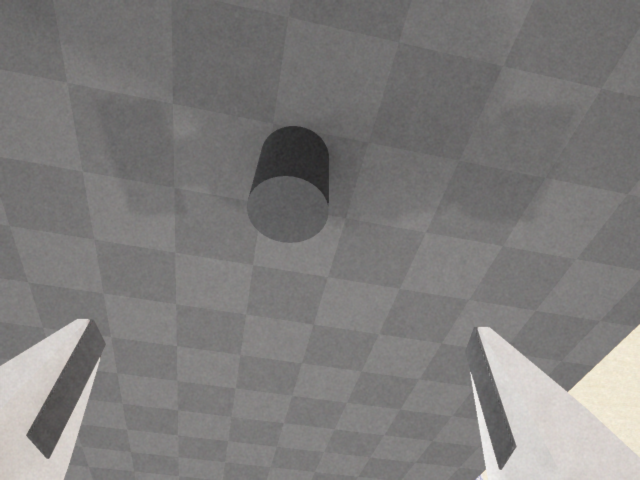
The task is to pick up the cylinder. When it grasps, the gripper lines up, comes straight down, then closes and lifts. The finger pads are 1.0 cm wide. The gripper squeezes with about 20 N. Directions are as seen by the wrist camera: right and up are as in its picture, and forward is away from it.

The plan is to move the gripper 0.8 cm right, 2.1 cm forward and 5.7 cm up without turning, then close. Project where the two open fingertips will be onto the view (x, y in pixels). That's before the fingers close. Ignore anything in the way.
(160, 129) and (469, 134)

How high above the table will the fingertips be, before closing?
0.8 cm

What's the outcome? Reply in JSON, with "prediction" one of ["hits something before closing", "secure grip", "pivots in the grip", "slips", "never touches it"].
{"prediction": "secure grip"}

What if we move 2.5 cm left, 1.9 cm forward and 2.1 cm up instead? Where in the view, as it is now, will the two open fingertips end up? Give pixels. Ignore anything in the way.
(49, 249) and (363, 255)

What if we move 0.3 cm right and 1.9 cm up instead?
(113, 256) and (481, 263)

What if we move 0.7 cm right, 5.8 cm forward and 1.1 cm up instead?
(194, 272) and (435, 277)

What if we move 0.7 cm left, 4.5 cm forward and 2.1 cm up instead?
(143, 246) and (404, 251)

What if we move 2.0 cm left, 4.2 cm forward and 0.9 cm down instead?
(104, 331) and (370, 336)
